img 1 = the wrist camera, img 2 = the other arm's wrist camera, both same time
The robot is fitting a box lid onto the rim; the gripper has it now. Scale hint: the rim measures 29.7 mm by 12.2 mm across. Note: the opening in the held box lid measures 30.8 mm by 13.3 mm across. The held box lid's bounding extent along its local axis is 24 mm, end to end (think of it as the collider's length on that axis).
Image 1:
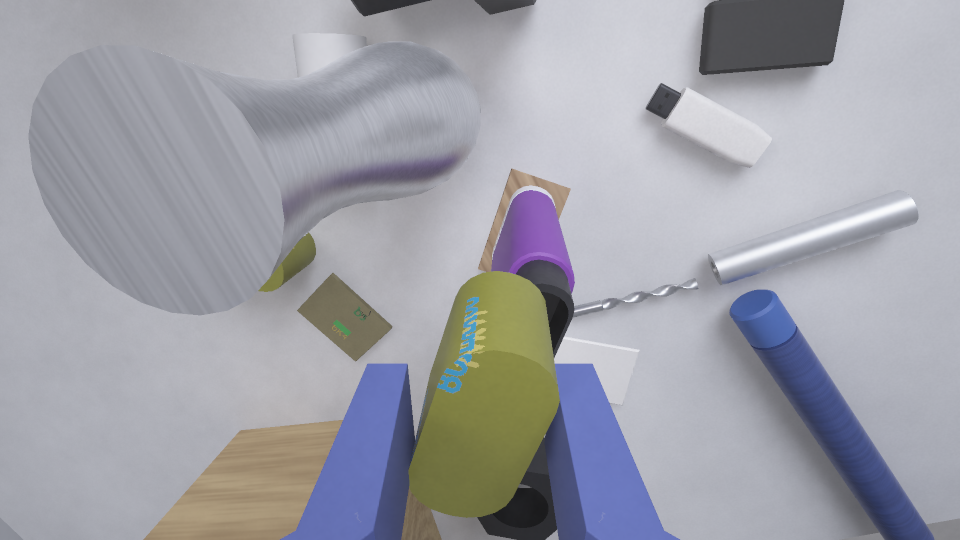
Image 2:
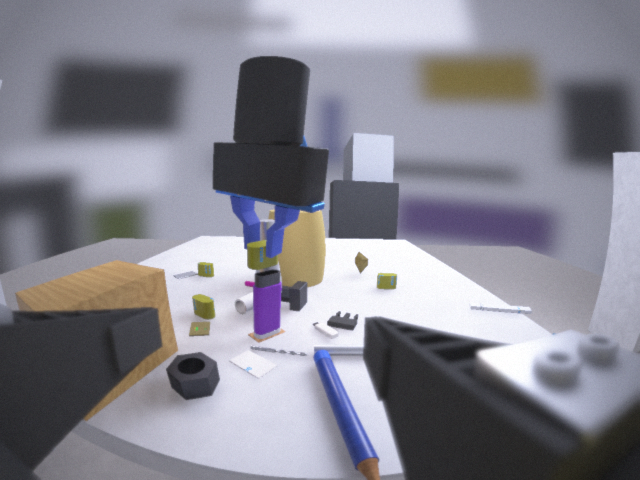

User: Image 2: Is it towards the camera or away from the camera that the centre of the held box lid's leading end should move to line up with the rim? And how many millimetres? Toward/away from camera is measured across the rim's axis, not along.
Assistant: 7.6 mm towards
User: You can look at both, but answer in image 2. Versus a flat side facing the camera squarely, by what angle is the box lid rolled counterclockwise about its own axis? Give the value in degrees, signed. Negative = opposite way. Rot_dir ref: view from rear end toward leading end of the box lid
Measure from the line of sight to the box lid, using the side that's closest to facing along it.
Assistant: +34
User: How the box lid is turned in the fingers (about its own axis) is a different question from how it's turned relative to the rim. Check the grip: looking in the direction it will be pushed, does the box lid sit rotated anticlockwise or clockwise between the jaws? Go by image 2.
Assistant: It sits rotated clockwise between the jaws.
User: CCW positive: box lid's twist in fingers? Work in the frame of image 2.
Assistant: -17°
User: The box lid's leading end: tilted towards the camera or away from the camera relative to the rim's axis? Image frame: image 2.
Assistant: away
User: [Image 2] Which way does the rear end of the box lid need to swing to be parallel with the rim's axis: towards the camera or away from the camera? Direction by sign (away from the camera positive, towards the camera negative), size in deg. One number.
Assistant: +3
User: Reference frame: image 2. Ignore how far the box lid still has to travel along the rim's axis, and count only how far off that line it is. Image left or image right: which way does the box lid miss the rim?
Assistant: Image left
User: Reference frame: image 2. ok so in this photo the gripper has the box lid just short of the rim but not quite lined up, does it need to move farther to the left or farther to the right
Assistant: farther to the right
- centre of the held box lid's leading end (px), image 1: (484, 348)
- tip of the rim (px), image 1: (528, 346)
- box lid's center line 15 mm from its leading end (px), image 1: (481, 402)
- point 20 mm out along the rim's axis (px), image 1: (531, 411)
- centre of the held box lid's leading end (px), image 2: (262, 265)
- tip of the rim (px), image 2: (267, 272)
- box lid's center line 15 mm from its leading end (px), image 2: (262, 251)
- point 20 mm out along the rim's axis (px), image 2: (268, 254)
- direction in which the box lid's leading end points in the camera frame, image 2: [-0.07, 0.96, 0.28]
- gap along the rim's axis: 5.7 mm
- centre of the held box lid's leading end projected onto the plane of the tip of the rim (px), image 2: (262, 270)
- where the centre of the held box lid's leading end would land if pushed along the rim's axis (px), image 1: (486, 332)
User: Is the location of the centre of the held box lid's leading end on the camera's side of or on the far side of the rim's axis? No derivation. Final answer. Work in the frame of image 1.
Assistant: camera's side
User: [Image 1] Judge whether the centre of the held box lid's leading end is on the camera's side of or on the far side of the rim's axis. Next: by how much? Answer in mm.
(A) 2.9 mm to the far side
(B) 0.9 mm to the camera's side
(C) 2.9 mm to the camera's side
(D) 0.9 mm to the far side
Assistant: C
